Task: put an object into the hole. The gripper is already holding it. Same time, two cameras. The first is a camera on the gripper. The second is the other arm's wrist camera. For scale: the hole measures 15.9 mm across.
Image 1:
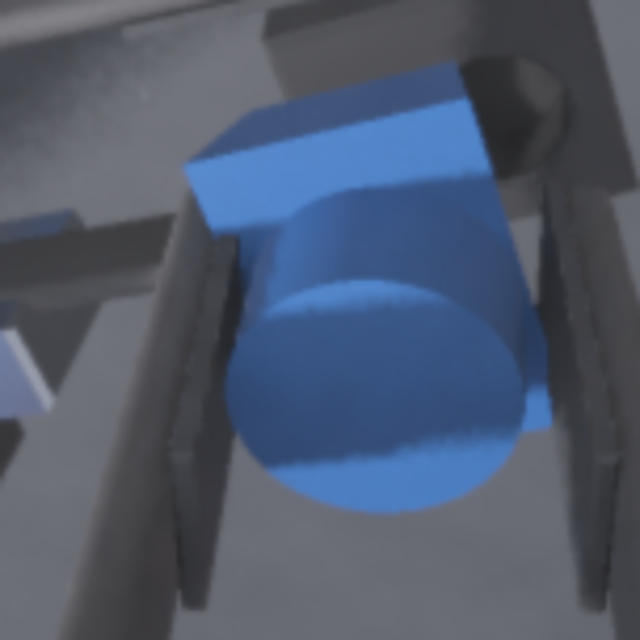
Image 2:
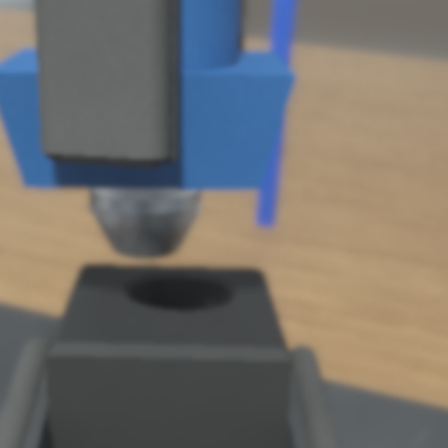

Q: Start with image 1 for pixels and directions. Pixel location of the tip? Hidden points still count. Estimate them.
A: (403, 151)
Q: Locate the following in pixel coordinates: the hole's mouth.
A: (499, 122)
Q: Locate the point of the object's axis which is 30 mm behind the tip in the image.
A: (381, 340)
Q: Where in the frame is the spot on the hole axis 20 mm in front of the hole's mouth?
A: (512, 227)
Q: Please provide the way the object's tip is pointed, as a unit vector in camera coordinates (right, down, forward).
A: [0.06, -0.45, 0.89]
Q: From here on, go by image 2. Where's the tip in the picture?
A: (146, 247)
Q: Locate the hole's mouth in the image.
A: (181, 289)
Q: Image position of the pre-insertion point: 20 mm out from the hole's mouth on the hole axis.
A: (185, 156)
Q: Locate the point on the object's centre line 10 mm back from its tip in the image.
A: (145, 174)
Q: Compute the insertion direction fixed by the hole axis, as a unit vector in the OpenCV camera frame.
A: [-0.03, 0.96, 0.28]
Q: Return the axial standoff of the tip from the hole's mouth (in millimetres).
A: 9 mm
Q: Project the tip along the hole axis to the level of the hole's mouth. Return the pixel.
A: (145, 311)
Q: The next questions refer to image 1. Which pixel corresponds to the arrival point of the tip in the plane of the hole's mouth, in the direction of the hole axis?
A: (403, 106)
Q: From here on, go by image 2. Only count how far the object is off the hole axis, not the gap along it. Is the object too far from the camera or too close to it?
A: Too close to the camera, by 9 mm.
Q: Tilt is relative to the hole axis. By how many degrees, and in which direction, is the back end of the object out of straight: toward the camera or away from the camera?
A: 3.1°, toward the camera
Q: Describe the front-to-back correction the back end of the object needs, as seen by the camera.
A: Leaning away from the camera
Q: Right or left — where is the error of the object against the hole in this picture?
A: Left
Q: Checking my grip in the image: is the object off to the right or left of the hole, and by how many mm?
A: Left, 5 mm
